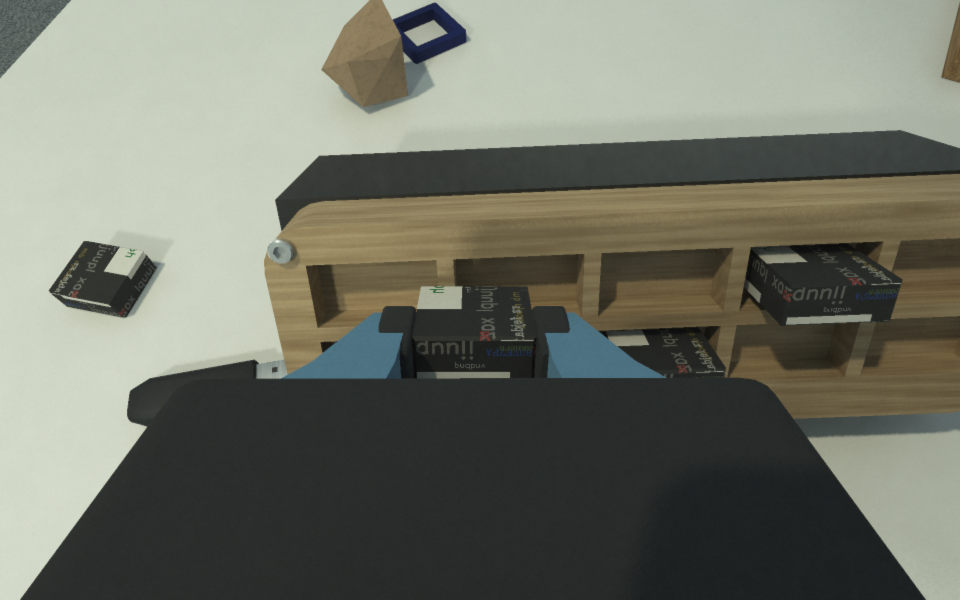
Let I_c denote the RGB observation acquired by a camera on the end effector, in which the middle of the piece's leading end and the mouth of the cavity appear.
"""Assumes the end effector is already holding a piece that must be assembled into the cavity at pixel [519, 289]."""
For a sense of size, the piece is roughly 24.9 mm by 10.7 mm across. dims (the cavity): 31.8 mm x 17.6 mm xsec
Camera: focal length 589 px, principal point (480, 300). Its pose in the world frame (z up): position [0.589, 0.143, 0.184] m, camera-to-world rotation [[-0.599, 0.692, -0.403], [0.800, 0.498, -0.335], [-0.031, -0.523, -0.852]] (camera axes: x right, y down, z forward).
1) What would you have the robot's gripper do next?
Roll the piece 3° counterclockwise, as seen from its back end. Shift the piece 11.2 mm right. Then push it straight in.

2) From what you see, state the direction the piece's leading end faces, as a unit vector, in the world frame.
[-0.67, -0.53, -0.52]

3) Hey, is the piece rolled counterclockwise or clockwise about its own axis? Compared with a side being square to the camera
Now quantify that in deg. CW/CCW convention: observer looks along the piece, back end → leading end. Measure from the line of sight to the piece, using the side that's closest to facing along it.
0°

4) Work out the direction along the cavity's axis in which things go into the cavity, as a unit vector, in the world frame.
[-0.67, -0.53, -0.52]
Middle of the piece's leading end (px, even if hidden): (474, 305)
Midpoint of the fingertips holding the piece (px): (474, 340)
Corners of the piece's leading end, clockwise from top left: (424, 287), (524, 287), (522, 322), (425, 322)
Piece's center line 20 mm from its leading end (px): (474, 350)
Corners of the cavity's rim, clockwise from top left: (453, 259), (584, 253), (581, 317), (457, 322)
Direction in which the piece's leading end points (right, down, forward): [-0.01, -0.46, 0.89]
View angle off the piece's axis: 28°
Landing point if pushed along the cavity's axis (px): (474, 292)
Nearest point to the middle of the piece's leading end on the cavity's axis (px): (521, 301)
